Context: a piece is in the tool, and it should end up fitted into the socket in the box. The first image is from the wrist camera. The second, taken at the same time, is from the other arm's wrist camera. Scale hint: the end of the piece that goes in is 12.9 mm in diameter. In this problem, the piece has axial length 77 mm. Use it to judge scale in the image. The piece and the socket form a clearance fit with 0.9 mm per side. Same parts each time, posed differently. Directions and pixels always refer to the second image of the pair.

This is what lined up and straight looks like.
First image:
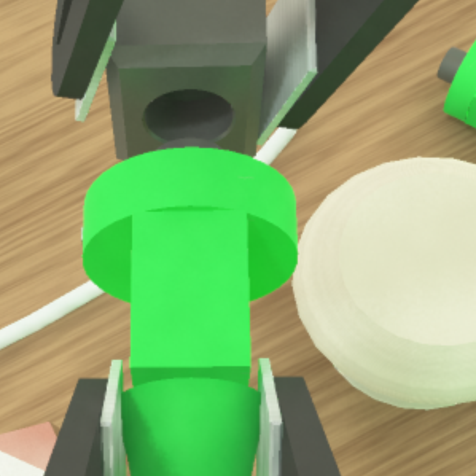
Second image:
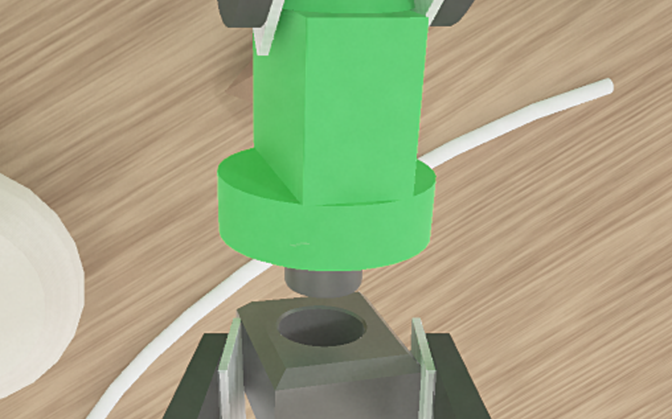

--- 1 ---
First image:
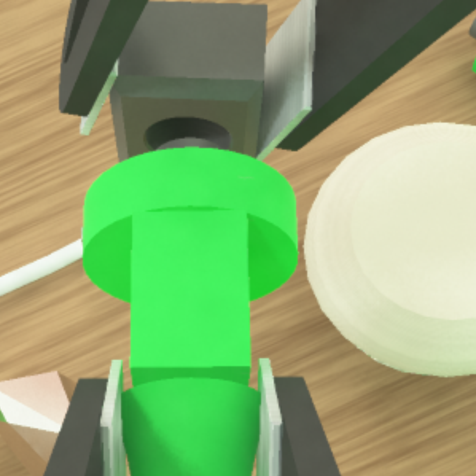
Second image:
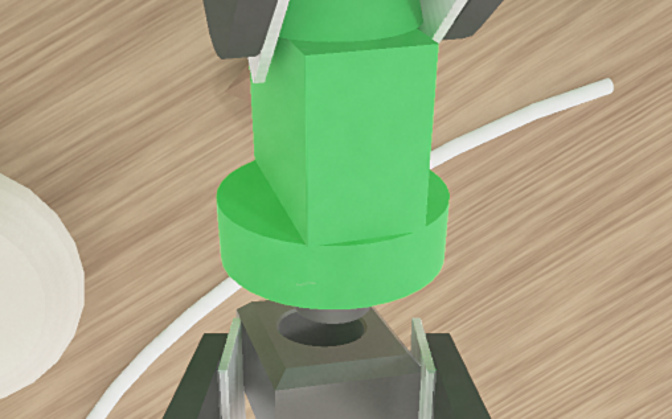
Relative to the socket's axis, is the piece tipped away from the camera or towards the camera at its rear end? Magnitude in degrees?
Towards, 6.4°

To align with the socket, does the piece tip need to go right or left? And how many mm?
Left, 1.7 mm

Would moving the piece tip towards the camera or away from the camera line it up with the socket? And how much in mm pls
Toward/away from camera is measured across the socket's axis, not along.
Away, 7.4 mm

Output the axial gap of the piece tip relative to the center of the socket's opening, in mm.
7.8 mm
